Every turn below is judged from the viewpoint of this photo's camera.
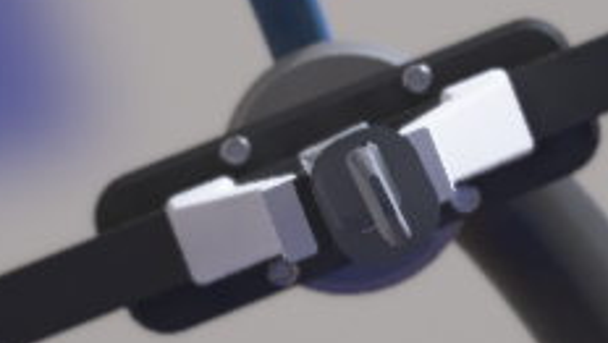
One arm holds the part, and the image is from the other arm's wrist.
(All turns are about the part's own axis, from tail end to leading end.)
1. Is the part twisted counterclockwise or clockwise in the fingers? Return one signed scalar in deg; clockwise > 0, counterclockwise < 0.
-4.2
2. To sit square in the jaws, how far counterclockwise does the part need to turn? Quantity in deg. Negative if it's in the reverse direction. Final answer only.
-4.2
